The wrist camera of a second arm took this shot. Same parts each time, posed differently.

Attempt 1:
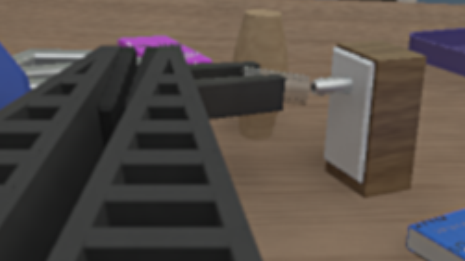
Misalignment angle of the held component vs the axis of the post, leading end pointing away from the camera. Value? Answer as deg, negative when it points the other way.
-15

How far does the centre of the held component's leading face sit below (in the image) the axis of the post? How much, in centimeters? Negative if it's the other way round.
0.08
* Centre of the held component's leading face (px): (305, 90)
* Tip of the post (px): (313, 87)
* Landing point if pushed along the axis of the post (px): (321, 89)
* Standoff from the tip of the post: 0.73 cm

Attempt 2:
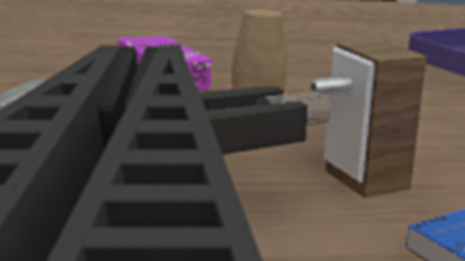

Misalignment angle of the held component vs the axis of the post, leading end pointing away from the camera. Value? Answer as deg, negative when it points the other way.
8

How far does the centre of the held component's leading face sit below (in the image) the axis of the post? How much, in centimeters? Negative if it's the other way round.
0.78
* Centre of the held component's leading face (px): (321, 108)
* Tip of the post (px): (313, 87)
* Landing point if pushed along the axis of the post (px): (348, 104)
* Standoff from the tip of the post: 1.18 cm

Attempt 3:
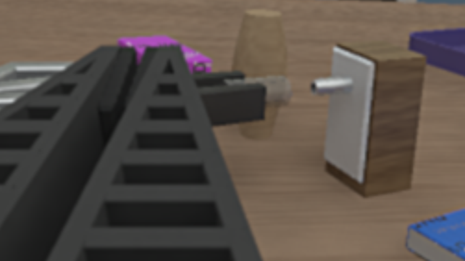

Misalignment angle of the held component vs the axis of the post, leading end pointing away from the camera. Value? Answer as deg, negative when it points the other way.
0

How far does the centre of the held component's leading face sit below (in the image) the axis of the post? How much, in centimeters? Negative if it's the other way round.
0.00
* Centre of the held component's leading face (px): (284, 90)
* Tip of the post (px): (313, 87)
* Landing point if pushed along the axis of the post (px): (313, 87)
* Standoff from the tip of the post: 1.33 cm

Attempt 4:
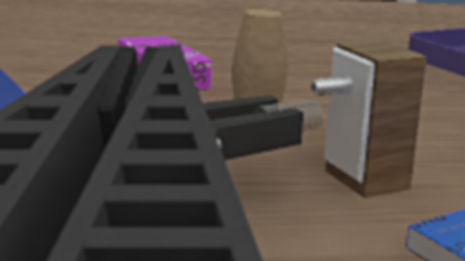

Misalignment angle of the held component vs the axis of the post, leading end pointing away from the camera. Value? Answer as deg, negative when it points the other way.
4

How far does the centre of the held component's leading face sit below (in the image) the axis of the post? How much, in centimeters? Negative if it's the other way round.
1.02
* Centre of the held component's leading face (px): (315, 113)
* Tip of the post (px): (313, 87)
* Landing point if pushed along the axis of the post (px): (316, 113)
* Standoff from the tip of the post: 0.06 cm

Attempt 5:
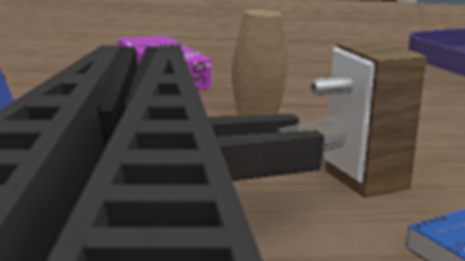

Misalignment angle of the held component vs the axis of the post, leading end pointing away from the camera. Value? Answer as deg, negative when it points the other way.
3

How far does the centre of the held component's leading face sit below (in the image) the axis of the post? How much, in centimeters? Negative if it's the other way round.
1.75
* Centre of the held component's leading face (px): (336, 132)
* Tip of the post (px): (313, 87)
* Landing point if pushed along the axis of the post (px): (351, 130)
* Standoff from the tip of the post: 0.63 cm

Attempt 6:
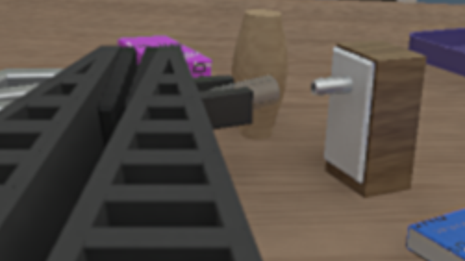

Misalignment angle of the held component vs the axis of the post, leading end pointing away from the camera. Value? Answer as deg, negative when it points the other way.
-3

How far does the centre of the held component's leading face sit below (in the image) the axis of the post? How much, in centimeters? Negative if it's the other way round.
-0.09
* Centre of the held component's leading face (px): (273, 89)
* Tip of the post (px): (313, 87)
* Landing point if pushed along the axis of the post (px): (310, 85)
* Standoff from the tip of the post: 1.67 cm

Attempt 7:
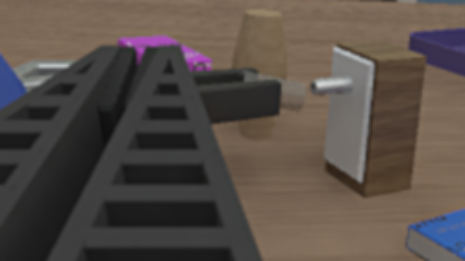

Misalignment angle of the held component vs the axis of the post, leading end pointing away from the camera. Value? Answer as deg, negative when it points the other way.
-10

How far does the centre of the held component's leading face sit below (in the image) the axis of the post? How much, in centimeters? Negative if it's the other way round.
0.33
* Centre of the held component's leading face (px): (301, 97)
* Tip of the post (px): (313, 87)
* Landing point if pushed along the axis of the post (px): (312, 96)
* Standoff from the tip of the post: 0.52 cm

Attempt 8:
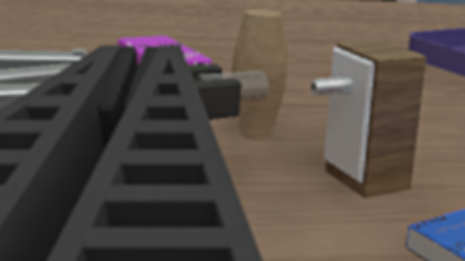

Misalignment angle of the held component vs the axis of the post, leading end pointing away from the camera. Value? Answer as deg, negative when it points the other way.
-1

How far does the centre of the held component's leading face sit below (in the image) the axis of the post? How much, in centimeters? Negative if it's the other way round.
-0.26
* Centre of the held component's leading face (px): (261, 85)
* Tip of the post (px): (313, 87)
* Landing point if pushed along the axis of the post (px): (313, 81)
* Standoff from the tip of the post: 2.30 cm
